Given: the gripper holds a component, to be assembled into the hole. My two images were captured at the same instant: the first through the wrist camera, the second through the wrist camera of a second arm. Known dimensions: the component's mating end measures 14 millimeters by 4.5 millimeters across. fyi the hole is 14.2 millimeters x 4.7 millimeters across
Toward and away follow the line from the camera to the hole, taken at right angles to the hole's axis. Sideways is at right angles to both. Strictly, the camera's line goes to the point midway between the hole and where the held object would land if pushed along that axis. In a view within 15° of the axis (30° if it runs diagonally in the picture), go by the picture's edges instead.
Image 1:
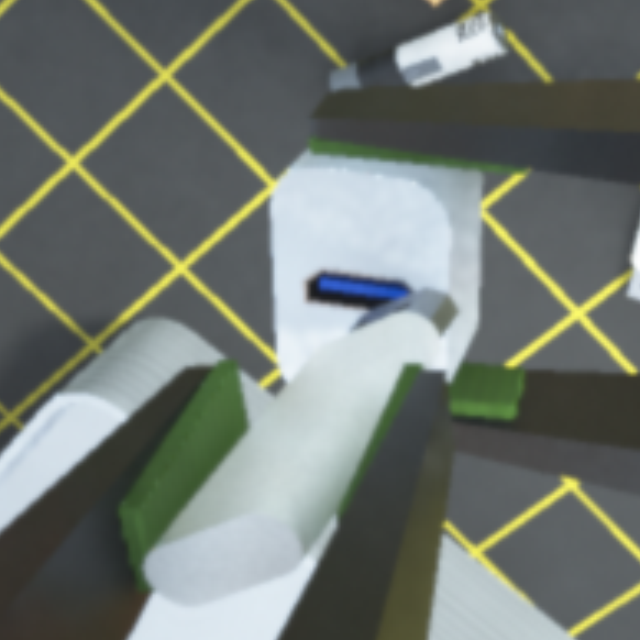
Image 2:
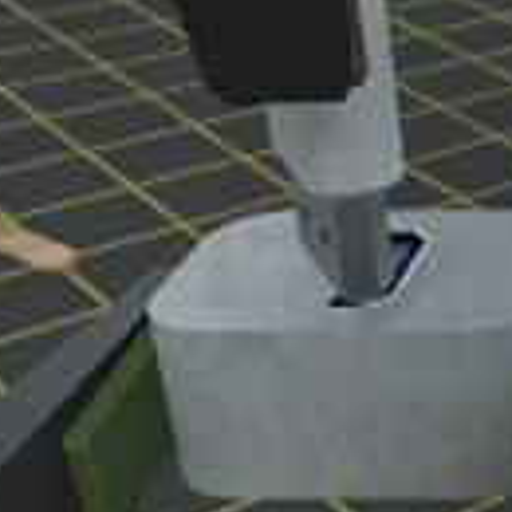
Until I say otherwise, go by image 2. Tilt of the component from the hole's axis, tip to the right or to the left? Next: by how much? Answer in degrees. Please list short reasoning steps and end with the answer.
Tip at (349, 267)
10 mm back along its center line: (335, 152)
If it were straight, that would be at (332, 155)
The difference has a component of 3.1 px to the right
At about 13.37 px/mm, that's 3.1 / 13.37 = 0.2 mm
Its tail end leans asin(0.2 / 10) = 1° that way, so its tip points to the left
Answer: Left, 1°

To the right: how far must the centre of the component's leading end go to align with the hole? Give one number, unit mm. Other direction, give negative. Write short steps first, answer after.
Tip at (349, 267), hole at (382, 266)
Gap along the axis ≈ 3.3 mm
Pushed straight in, it lands at (355, 303)
Its miss has a component of 32.5 px to the left
Scale that way ≈ 12.6 px/mm
Offset = 32.5 / 12.6 = 2.6 mm
Answer: +2.6

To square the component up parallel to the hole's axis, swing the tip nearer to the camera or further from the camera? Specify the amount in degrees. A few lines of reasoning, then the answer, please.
If it were straight, the component would be seen about 64° from end-on
It's seen about 67° from end-on
Its tail end leans 67 - 64 = 3° further from the camera, so its tip points nearer to the camera
Answer: Further, 3°

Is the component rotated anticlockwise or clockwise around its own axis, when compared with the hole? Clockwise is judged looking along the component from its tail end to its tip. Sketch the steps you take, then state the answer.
Across its tip, its midline runs from (321, 273) to (377, 261)
Matched to the hole, that would run from (322, 267) to (377, 267)
So it's rolled about 34° anticlockwise
Answer: Anticlockwise

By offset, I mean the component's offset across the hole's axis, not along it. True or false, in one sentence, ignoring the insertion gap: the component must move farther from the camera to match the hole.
True, it must move farther from the camera.

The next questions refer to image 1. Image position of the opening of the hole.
(362, 292)

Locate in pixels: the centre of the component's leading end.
(404, 314)

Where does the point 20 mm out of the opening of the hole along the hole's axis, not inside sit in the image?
(303, 378)

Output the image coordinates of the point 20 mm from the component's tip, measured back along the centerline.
(339, 402)

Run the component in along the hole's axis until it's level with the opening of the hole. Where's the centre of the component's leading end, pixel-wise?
(412, 301)
